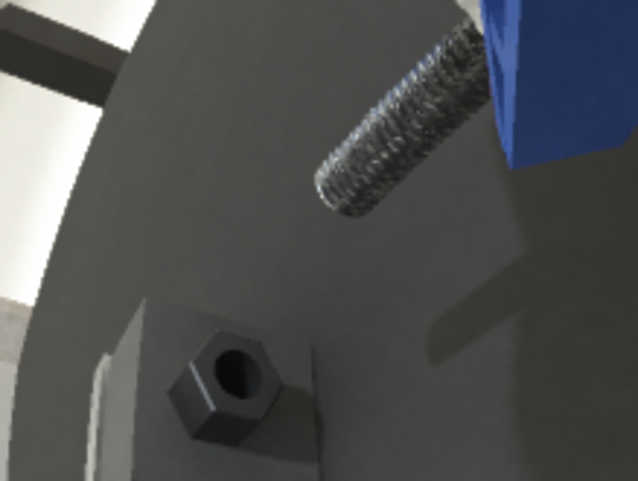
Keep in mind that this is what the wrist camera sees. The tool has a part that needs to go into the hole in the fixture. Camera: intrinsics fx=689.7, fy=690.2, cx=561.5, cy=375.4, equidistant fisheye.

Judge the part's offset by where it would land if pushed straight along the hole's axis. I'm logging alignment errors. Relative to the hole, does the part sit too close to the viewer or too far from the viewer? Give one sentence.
It sits too close to the viewer.
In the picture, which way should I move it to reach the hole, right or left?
right
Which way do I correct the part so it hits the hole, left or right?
right
